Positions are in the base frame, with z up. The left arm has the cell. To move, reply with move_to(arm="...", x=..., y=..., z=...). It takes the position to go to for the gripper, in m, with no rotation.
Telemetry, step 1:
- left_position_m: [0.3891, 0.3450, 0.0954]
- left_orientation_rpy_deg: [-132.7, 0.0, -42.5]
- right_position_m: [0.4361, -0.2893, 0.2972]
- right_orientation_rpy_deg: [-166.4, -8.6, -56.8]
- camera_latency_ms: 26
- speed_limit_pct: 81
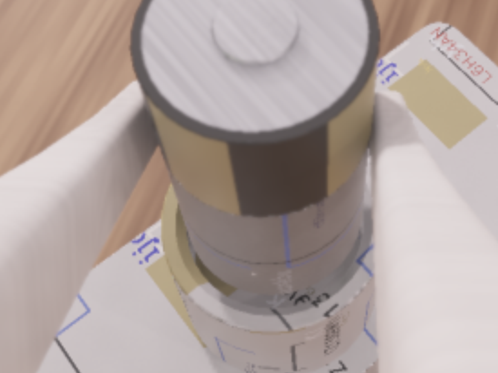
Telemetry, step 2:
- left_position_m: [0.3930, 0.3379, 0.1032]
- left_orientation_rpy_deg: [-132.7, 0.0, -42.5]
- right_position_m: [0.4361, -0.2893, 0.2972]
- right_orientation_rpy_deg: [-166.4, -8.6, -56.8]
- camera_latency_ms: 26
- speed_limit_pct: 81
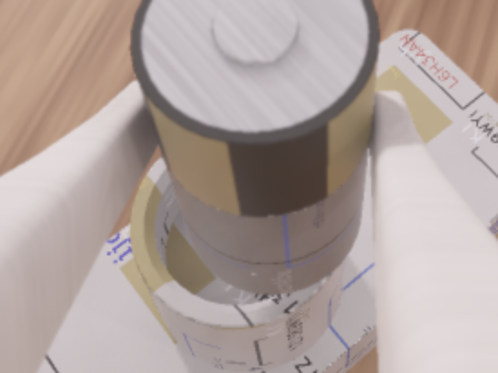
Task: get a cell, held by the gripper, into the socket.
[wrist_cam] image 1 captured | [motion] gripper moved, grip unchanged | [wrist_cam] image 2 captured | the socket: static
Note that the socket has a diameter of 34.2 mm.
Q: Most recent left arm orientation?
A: [-132.7, 0.0, -42.5]
